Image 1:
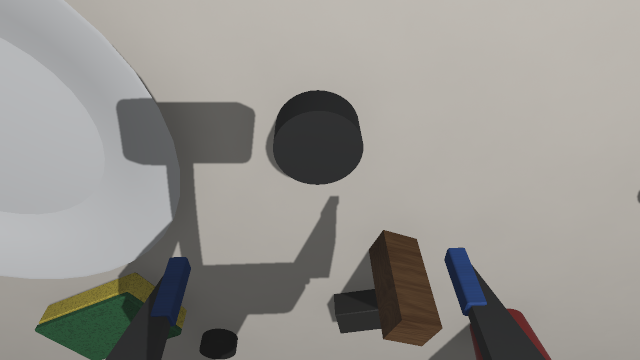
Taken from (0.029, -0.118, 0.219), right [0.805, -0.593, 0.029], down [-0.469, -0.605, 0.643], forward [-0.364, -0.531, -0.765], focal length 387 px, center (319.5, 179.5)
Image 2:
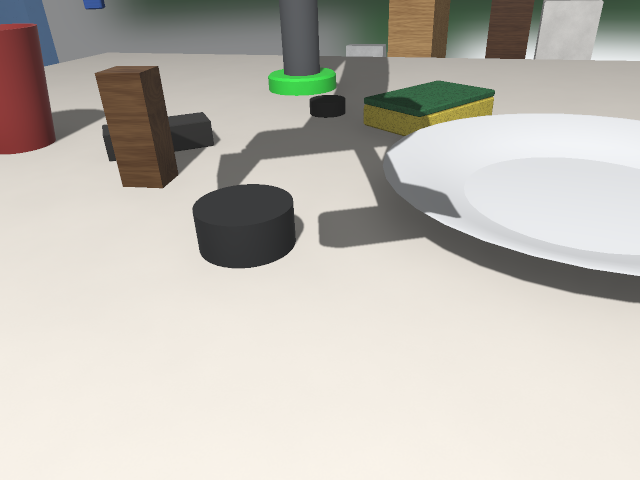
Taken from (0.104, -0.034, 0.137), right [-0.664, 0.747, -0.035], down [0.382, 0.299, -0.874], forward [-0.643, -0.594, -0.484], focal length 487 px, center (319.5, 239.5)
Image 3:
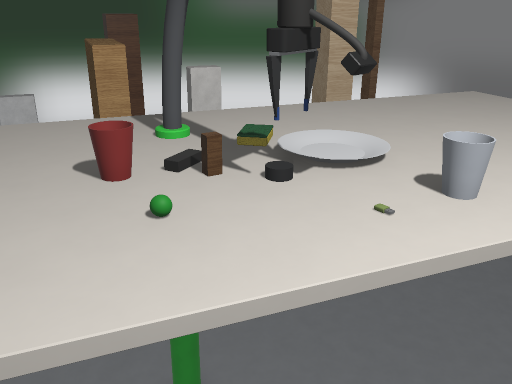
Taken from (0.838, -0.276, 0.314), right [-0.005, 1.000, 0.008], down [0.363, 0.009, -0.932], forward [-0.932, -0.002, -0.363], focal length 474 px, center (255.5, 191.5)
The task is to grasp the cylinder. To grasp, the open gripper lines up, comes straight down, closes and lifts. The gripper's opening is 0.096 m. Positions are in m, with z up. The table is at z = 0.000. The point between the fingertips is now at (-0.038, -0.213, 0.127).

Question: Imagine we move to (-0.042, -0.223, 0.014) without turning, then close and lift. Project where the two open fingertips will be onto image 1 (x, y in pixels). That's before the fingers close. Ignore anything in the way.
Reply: (239, 125) and (395, 120)

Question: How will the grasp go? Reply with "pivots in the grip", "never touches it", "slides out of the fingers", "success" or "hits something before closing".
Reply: success

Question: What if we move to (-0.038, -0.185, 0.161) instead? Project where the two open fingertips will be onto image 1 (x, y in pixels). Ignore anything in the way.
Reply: (80, 313) and (436, 301)

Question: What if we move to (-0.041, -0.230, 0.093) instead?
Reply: (229, 225) and (434, 218)
